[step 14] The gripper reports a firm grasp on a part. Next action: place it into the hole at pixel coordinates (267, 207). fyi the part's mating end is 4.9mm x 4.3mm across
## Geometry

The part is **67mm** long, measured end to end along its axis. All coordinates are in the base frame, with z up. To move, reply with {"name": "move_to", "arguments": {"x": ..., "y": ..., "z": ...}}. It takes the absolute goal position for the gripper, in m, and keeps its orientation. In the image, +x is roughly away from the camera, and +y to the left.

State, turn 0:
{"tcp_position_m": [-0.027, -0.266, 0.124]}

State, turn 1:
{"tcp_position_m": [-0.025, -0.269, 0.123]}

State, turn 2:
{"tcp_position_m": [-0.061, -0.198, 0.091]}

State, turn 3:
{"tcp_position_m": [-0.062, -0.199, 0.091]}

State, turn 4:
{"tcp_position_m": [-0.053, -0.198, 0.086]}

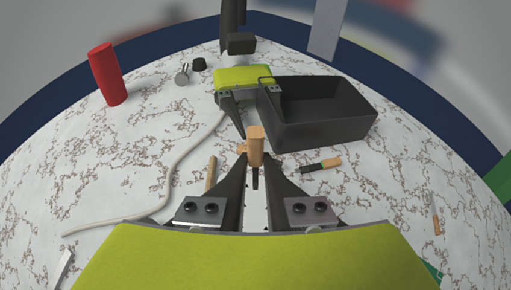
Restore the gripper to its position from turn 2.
{"name": "move_to", "arguments": {"x": -0.061, "y": -0.198, "z": 0.091}}

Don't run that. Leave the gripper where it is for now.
{"name": "move_to", "arguments": {"x": -0.053, "y": -0.198, "z": 0.086}}

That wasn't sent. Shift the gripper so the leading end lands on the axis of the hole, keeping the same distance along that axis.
{"name": "move_to", "arguments": {"x": -0.054, "y": -0.213, "z": 0.086}}
